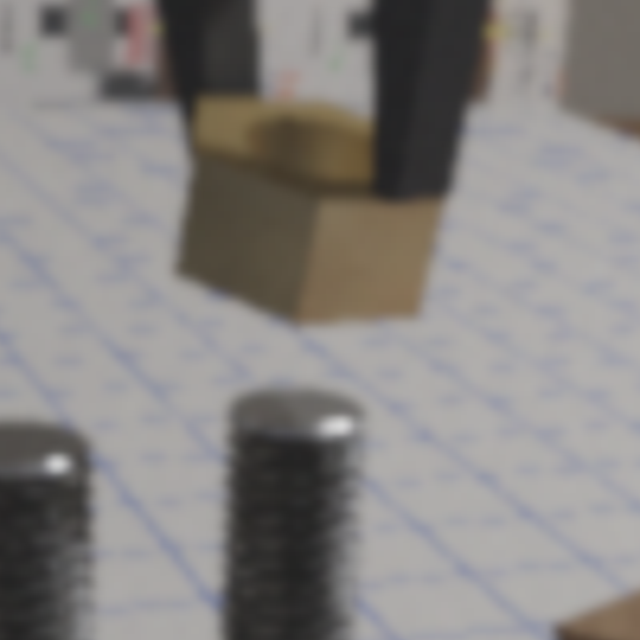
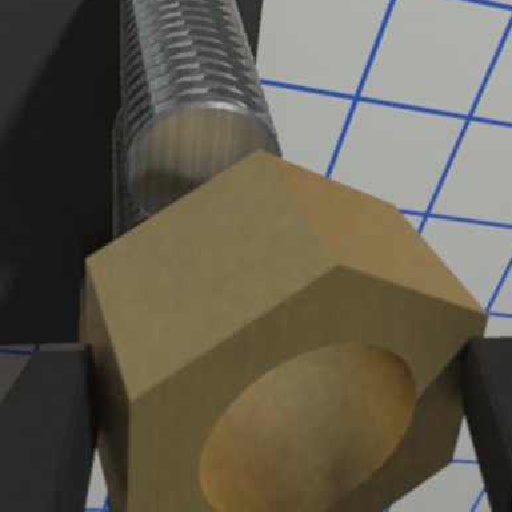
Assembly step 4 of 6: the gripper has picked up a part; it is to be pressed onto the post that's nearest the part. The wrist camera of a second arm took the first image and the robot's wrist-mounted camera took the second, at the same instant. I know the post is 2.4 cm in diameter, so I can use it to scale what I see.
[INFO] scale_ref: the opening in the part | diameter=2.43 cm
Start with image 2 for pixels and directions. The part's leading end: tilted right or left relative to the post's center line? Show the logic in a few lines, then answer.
Leading end at [242, 301]
20 mm back along its center line: [310, 433]
If it were straight, that would be at [269, 443]
The difference has a component of 42.9 px right
At about 9.8 px/mm, that's 42.9 / 9.8 = 4.4 mm
Its rear end leans asin(4.4 / 20) = 13° that way, so its leading end points left
Answer: Left

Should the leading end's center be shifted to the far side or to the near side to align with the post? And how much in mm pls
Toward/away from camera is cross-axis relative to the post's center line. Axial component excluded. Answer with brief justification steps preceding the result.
Image 2: leading end at [242, 301], post at [204, 171]
Image 1: leading end at [297, 268], post at [297, 405]
Let g be the gap along the axis, d the offset away from image 2's camera, and s the offset to the right in image 2
s ≈ 2.0 mm
In image 2 it looks 16.4 mm out along the axis: 0.58 g + 0.81 d - 0.01 s = 16.4
In image 1 it looks 21.6 mm out along the axis: 0.95 g - 0.2 d - 0.22 s = 21.6
Solving: g = 23.9 mm, d = 3.2 mm
Answer: 3.2 mm to the near side
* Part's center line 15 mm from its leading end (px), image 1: [314, 180]
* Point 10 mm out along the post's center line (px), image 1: [299, 346]
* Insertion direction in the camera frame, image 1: [-0.06, 0.93, 0.36]
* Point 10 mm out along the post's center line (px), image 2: [211, 214]
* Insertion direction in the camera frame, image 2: [-0.15, -0.44, 0.89]
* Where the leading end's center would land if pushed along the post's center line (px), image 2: [221, 186]
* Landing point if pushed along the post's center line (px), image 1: [291, 412]
